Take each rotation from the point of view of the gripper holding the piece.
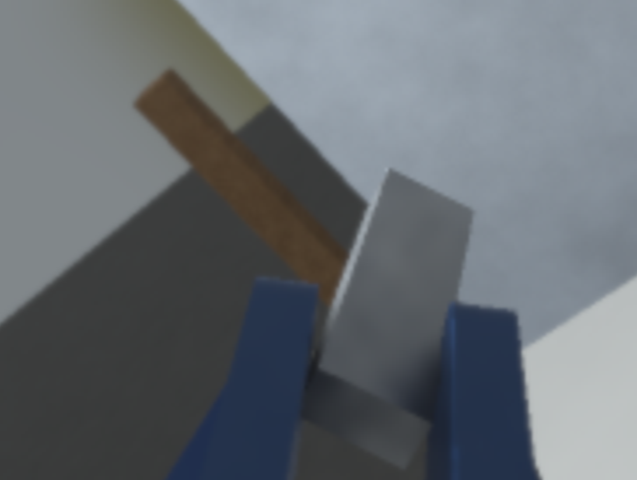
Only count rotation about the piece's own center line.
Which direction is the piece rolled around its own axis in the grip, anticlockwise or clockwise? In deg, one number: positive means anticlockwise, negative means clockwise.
-19

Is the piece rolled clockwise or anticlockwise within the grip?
clockwise
